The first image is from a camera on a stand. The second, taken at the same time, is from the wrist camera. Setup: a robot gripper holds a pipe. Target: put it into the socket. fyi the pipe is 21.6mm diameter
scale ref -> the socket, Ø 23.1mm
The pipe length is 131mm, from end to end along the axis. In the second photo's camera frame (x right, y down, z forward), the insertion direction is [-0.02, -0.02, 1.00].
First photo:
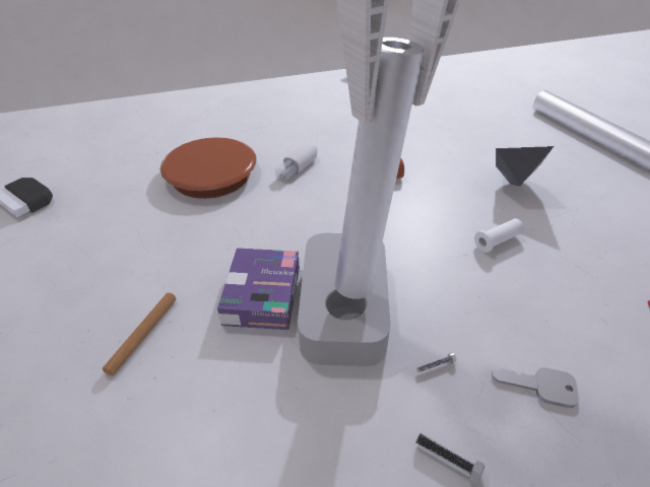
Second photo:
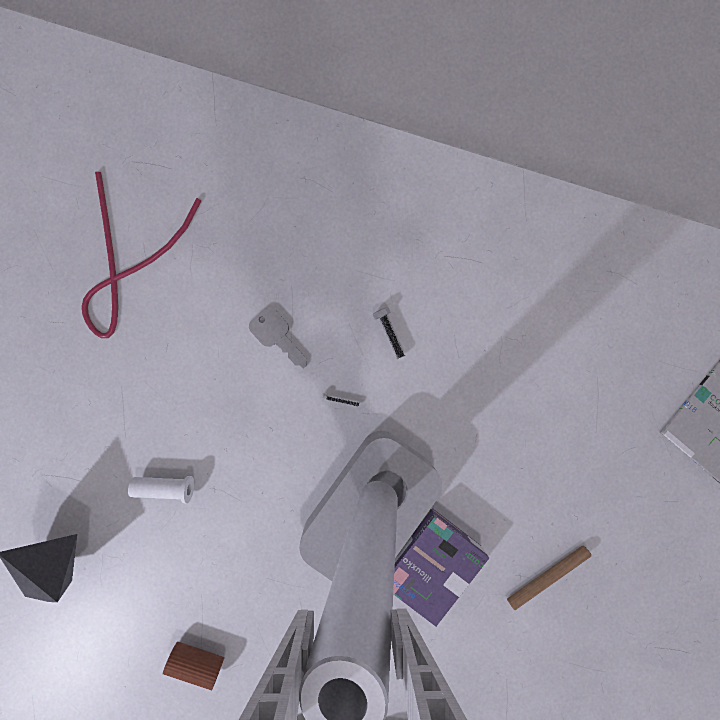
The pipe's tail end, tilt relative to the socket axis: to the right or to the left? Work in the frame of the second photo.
left
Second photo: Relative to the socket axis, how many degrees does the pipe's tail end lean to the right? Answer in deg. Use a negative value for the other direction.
-7
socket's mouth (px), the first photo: (346, 303)
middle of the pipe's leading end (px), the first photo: (353, 285)
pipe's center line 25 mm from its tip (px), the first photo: (359, 251)
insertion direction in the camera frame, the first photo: [0.01, 0.73, 0.68]
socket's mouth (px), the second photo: (386, 491)
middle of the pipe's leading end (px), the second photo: (378, 500)
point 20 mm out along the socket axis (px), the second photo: (389, 504)
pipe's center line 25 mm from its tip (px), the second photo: (374, 518)
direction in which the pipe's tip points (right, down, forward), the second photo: [0.11, -0.03, 0.99]
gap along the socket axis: 11 mm
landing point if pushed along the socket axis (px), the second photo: (376, 493)
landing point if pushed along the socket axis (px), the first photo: (352, 298)
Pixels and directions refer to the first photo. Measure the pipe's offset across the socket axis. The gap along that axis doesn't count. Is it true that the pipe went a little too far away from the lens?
Yes
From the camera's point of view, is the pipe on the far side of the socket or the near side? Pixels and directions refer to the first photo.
The far side
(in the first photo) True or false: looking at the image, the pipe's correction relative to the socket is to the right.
False
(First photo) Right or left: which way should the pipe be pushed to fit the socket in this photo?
It should be pushed to the left.
